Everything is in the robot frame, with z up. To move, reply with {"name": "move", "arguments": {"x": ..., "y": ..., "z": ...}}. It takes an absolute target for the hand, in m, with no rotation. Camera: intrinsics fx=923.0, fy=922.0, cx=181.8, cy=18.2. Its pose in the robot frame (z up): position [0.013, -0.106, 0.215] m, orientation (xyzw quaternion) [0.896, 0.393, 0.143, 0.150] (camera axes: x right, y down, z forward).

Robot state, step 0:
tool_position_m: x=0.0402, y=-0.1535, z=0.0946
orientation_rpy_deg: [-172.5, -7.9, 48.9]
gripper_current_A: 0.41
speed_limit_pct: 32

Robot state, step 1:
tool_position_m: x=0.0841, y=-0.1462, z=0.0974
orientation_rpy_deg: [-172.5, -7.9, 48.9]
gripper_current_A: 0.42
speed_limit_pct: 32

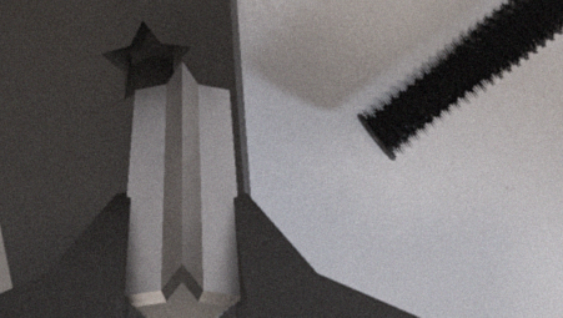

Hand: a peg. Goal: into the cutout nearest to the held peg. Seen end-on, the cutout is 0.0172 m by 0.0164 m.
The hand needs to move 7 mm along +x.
{"name": "move", "arguments": {"x": 0.0911, "y": -0.1462, "z": 0.0974}}

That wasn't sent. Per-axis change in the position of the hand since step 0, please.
x=0.0439, y=0.0073, z=0.0028

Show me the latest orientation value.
[-172.5, -7.9, 48.9]

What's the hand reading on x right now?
0.0841

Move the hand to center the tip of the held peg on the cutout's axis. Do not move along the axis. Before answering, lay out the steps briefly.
Now at x=0.0841, y=-0.1462, z=0.0974
Move by x=-0.0055, y=-0.0038, z=-0.0009
x: 0.0841 - 0.0055 = 0.0786
y: -0.1462 - 0.0038 = -0.1500
z: 0.0974 - 0.0009 = 0.0965
Final answer: {"name": "move", "arguments": {"x": 0.0786, "y": -0.1500, "z": 0.0965}}
